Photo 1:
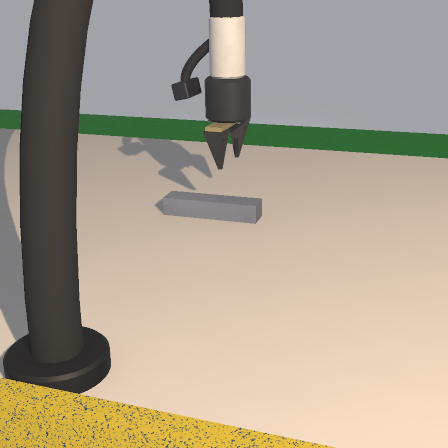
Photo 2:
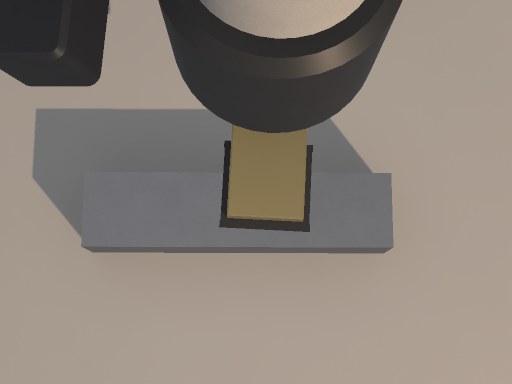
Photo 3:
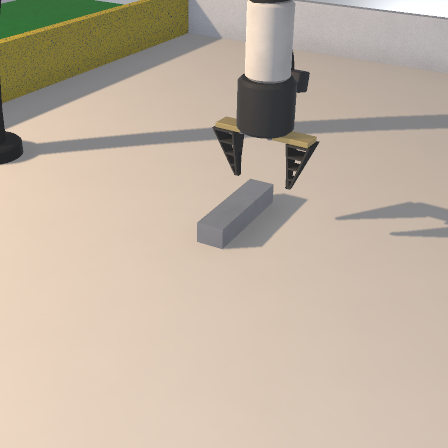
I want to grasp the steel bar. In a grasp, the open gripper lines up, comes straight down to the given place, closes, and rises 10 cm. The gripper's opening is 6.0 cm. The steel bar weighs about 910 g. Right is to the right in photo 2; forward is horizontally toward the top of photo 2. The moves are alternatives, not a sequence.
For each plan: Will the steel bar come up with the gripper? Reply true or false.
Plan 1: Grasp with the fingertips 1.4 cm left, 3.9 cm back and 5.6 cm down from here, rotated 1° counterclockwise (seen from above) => true
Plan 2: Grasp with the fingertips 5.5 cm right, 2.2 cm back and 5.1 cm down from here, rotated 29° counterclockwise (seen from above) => false
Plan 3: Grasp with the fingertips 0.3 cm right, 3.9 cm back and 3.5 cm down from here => false
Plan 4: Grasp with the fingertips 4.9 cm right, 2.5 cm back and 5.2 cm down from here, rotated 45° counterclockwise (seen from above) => false
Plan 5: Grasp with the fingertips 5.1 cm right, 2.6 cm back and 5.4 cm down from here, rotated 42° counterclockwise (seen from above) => false
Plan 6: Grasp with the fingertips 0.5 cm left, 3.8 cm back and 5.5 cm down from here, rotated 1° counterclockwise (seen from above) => true
